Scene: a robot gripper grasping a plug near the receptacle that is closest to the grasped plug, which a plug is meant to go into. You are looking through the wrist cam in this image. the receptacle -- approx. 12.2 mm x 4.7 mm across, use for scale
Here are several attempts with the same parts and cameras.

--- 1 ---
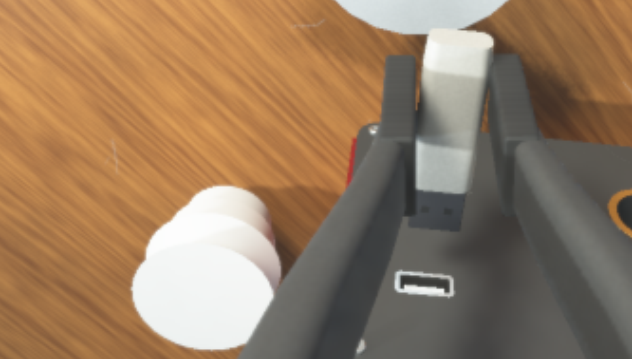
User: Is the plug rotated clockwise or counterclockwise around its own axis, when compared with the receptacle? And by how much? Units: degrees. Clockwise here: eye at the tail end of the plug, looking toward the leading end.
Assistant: 0°

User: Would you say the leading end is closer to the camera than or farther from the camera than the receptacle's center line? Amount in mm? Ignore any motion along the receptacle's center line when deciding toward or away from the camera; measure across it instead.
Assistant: 0.1 mm farther

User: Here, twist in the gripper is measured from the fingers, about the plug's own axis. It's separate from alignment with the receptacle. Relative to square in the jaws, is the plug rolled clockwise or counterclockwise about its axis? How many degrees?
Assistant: 0°
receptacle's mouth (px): (424, 283)
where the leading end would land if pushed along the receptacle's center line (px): (424, 283)

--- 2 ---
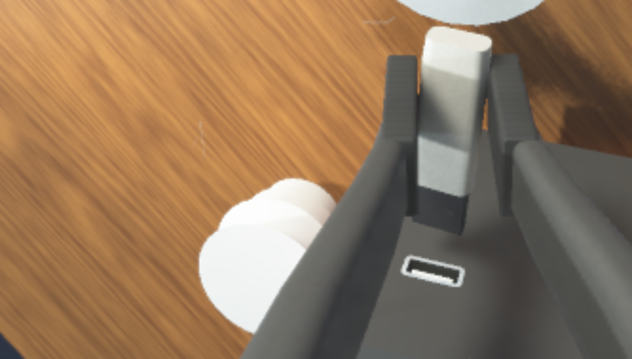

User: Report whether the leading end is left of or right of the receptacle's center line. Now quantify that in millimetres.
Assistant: 0.0 mm

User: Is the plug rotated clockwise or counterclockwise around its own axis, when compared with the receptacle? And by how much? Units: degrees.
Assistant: 5° clockwise

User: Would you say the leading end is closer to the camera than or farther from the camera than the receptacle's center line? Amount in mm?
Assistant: 3.3 mm farther

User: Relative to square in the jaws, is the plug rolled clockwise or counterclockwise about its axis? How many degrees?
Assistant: 18° clockwise
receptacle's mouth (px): (433, 271)
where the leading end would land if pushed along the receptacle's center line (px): (434, 261)

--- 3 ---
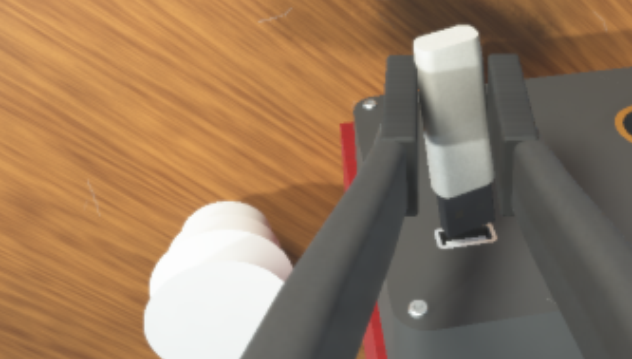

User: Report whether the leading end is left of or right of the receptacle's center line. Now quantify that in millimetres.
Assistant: 0.6 mm right

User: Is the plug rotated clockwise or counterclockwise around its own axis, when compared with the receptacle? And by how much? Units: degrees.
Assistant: 11° counterclockwise

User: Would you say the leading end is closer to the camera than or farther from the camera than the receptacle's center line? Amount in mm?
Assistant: 2.3 mm closer

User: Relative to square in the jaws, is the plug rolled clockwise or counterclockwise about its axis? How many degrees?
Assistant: 22° counterclockwise
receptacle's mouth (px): (465, 235)
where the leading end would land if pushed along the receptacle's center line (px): (468, 242)

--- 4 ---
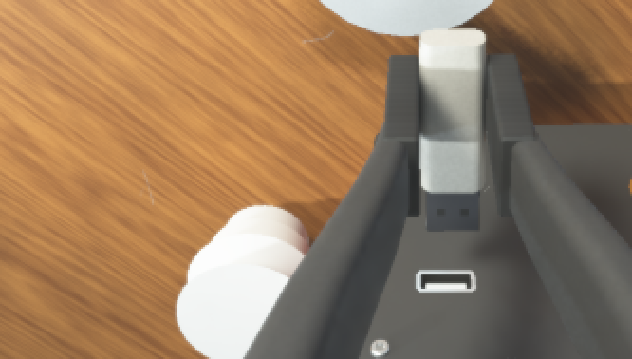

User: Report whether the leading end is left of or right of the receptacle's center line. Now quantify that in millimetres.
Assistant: 1.5 mm right

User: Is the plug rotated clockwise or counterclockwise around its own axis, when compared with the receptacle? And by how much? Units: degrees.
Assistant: 0°

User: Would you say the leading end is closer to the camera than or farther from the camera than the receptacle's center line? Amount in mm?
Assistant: 1.2 mm closer

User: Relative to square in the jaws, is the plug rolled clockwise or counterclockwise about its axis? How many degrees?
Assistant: 0°
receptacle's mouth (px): (445, 281)
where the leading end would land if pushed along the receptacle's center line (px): (452, 285)

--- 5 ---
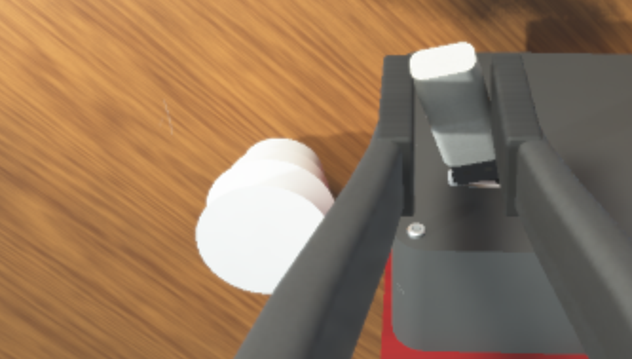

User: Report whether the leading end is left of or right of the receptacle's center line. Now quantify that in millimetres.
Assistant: 0.9 mm right

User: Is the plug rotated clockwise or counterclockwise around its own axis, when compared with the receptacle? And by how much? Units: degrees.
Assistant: 2° counterclockwise

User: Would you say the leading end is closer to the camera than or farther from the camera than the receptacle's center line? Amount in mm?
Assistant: 1.2 mm closer

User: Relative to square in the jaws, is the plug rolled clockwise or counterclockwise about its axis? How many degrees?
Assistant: 5° counterclockwise
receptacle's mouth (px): (476, 178)
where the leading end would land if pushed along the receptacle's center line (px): (479, 181)

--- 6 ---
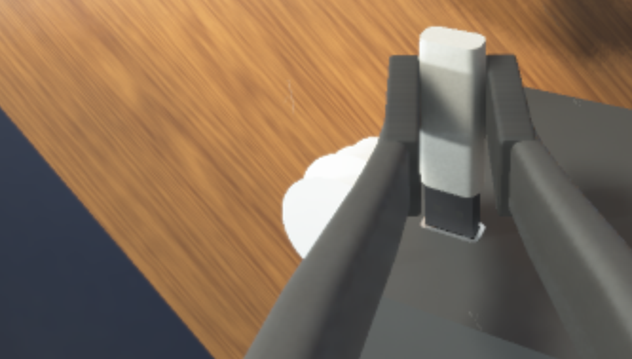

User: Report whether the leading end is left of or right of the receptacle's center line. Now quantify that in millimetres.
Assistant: 0.1 mm left

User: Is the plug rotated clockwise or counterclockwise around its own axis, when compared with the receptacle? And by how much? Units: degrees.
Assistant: 0°

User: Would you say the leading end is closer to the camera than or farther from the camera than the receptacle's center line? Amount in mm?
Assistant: 0.0 mm

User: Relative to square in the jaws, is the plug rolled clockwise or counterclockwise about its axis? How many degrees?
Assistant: 24° clockwise
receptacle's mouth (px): (452, 225)
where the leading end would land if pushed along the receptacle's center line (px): (452, 225)

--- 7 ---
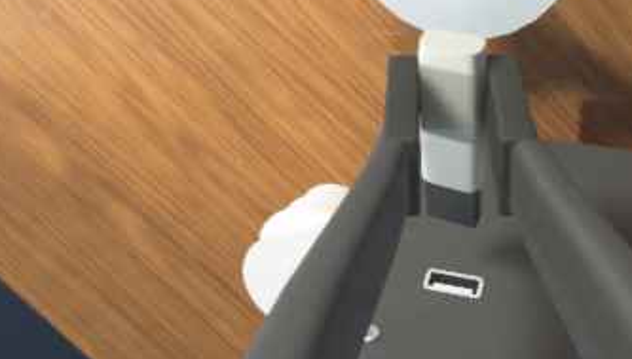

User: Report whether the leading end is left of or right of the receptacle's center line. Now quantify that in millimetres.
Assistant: 0.0 mm

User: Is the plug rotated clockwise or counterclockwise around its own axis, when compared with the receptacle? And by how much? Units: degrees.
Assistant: 8° clockwise

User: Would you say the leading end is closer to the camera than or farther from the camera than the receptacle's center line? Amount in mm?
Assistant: 0.0 mm

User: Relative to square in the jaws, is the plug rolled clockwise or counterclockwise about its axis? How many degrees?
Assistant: 22° clockwise
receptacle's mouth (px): (453, 283)
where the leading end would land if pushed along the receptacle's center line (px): (453, 283)

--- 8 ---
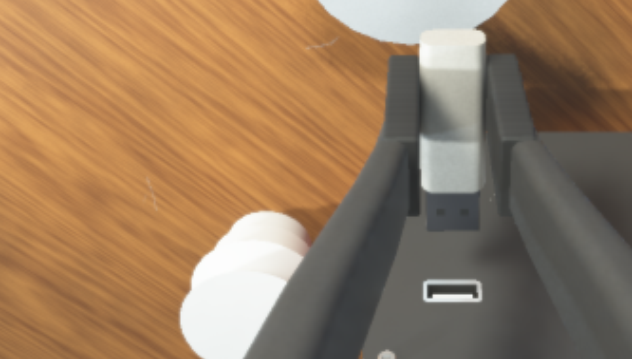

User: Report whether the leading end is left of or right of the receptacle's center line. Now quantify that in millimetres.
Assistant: 0.0 mm

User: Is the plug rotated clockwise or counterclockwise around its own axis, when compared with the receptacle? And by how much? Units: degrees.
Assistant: 0°

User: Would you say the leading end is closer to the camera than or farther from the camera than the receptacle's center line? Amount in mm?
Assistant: 0.0 mm

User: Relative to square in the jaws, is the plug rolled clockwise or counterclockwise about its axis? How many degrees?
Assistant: 0°
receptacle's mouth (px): (452, 291)
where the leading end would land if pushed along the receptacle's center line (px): (452, 291)
